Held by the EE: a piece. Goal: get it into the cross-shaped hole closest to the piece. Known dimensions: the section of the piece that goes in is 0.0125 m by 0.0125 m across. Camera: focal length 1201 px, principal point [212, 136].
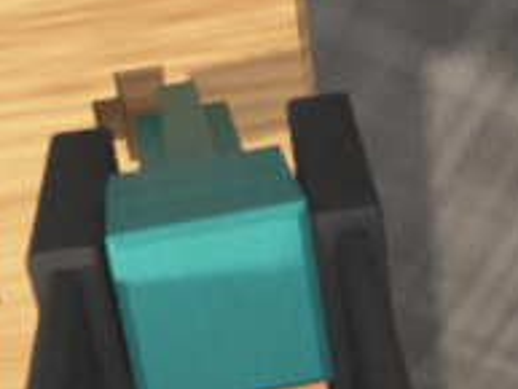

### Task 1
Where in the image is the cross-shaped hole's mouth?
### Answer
[145, 114]
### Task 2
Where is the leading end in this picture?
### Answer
[183, 126]
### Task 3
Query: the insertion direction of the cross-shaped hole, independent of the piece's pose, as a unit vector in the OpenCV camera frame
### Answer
[-0.10, -0.45, 0.89]
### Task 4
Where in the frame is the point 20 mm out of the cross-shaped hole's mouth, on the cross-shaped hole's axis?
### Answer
[153, 183]
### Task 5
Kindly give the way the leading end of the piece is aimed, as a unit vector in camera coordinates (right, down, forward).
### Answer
[-0.08, -0.27, 0.96]
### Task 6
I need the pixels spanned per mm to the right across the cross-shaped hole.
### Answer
7.1
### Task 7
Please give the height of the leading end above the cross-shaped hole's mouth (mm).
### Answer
4.7 mm
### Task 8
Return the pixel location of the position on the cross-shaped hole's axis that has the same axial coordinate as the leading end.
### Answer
[147, 129]
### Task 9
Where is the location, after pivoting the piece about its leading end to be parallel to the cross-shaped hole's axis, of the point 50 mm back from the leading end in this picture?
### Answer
[221, 348]
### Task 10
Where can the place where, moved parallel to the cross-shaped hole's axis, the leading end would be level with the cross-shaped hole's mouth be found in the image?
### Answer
[181, 111]
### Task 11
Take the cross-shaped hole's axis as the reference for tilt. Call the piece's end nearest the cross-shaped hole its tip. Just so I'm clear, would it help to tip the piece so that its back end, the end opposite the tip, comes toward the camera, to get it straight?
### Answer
No
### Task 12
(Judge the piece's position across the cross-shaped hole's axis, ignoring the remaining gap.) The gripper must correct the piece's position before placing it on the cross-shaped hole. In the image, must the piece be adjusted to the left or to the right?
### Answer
To the left
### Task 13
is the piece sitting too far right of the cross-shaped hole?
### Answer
yes
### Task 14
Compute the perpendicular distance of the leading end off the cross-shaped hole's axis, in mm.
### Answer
5.0 mm
